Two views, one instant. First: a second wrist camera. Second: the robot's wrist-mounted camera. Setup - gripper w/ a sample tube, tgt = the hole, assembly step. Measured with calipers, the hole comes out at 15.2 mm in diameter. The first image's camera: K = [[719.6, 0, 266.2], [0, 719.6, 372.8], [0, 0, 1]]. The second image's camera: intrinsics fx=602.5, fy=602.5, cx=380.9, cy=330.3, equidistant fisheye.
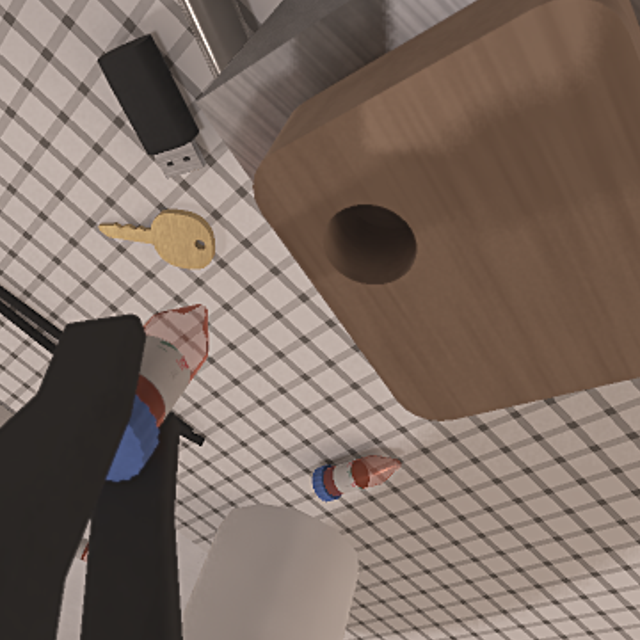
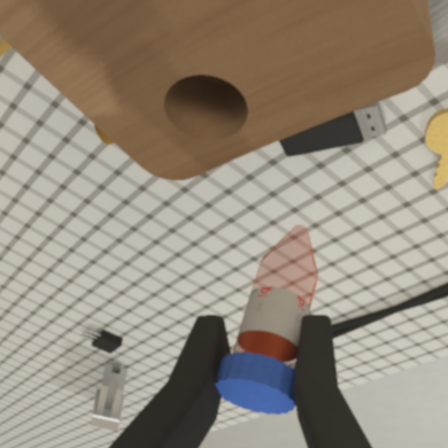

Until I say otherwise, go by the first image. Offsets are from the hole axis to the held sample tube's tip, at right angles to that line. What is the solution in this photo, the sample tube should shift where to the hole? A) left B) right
B

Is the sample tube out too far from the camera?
Yes

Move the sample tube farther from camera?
No

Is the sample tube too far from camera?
Yes

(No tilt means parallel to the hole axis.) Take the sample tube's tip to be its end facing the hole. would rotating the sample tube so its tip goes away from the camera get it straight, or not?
no

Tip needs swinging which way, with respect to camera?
Toward the camera.

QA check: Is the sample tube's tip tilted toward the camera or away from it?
The tip is tilted 8° away from the camera.

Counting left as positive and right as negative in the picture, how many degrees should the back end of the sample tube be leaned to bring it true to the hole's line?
-4°

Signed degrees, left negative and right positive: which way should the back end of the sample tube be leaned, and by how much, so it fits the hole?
+4°
